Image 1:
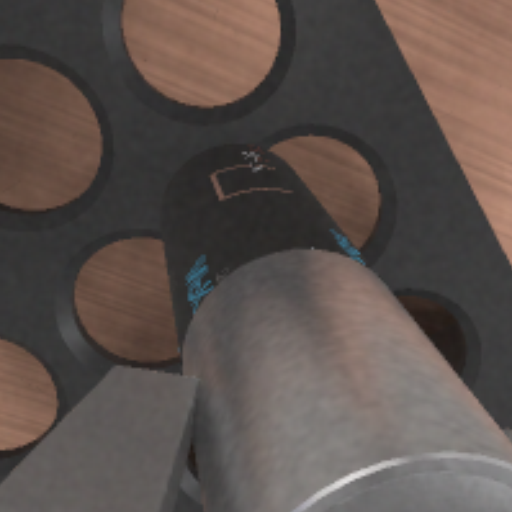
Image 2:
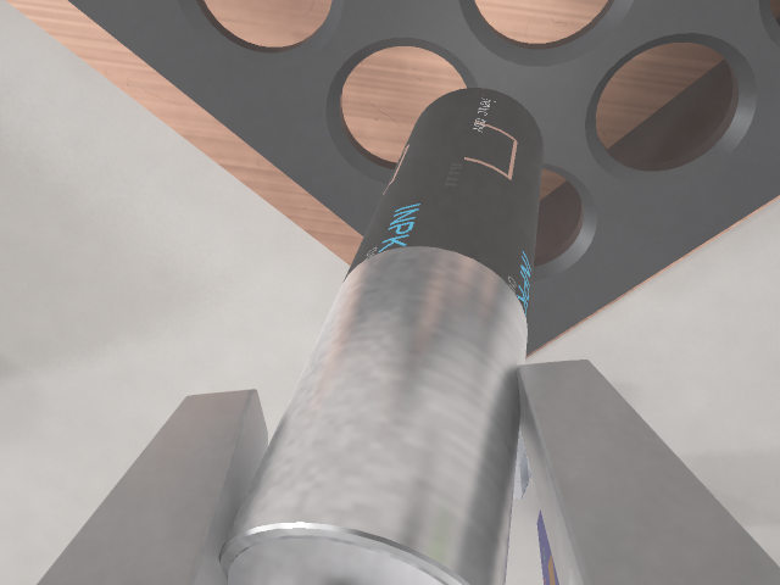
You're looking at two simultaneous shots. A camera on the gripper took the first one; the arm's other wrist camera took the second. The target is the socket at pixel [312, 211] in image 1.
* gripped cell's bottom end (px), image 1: [236, 216]
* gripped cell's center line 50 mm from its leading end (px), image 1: [336, 444]
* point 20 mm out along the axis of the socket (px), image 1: [325, 256]
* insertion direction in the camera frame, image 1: [-0.12, -0.35, 0.93]
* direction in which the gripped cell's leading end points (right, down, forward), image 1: [-0.26, -0.38, 0.89]
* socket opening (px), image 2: [404, 117]
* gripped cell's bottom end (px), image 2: [475, 150]
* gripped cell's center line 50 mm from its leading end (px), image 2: [401, 430]
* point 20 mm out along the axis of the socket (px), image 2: [395, 181]
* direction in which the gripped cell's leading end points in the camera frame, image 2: [0.22, -0.60, 0.77]
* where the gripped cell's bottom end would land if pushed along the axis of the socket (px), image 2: [473, 116]
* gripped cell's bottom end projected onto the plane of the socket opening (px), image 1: [236, 194]
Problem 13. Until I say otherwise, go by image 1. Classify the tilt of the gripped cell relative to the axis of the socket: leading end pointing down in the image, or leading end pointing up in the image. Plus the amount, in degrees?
up, 2 degrees
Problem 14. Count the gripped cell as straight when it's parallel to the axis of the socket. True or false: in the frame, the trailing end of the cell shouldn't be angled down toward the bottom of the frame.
True
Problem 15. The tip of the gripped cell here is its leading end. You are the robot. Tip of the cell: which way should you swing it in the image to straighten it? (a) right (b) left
a
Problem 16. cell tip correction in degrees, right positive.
8
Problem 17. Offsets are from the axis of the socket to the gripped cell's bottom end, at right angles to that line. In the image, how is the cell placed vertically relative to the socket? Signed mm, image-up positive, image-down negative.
+3 mm
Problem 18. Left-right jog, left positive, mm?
-10 mm
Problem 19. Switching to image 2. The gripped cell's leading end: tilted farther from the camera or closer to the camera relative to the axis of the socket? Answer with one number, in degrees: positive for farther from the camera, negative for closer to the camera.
0
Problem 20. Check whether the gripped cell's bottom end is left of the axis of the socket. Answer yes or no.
no
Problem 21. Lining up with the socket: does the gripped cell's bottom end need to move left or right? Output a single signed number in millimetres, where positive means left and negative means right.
11
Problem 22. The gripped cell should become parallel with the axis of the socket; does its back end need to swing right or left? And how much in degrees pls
right, 8 degrees
